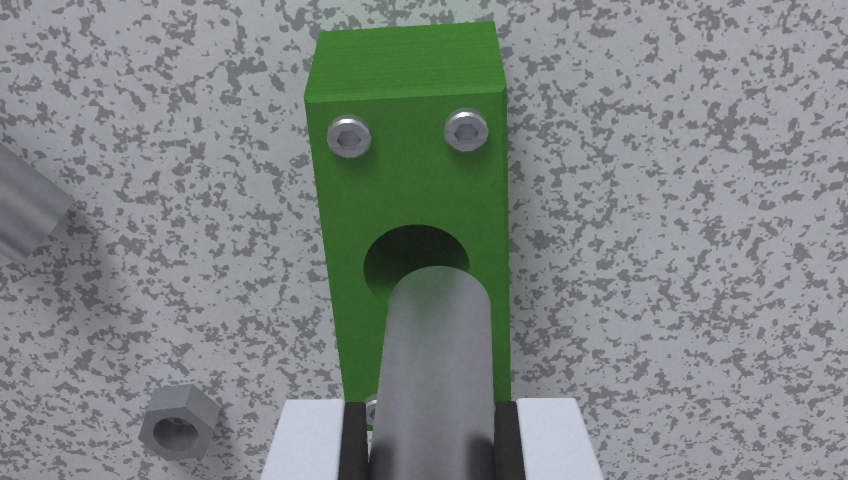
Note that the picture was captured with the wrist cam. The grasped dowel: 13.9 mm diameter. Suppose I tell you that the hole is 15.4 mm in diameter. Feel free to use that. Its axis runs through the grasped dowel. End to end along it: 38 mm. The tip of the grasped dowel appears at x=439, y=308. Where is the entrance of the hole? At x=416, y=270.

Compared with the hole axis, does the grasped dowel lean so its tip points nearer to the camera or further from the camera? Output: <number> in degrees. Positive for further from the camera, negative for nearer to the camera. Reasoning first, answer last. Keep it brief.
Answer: If it were straight, the grasped dowel would be seen about 36° from end-on
It's seen about 36° from end-on
Its tail end leans 36 - 36 = 0°
Answer: 0
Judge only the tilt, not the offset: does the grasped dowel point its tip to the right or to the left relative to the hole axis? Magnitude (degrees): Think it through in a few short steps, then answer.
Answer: Tip at x=439, y=308
30 mm back along its center line: x=431, y=471
If it were straight, that would be at x=444, y=471
The difference has a component of 12.5 px to the left
At about 9.19 px/mm, that's 12.5 / 9.19 = 1.4 mm
Its tail end leans asin(1.4 / 30) = 3° that way, so its tip points to the right
Answer: 3° right
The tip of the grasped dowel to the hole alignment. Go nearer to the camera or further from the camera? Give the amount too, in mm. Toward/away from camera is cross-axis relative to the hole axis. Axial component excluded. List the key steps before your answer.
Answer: Tip at x=439, y=308, hole at x=416, y=270
Gap along the axis ≈ 9.9 mm
Pushed straight in, it lands at x=438, y=267
Its miss has a component of 2.0 px nearer to the camera
Scale that way ≈ 5.78 px/mm
Offset = 2.0 / 5.78 = 0.3 mm
Answer: 0.3 mm further
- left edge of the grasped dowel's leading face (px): x=388, y=307
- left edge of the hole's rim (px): x=363, y=270
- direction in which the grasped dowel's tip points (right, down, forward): [0.05, -0.54, 0.84]
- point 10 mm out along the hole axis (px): x=416, y=311
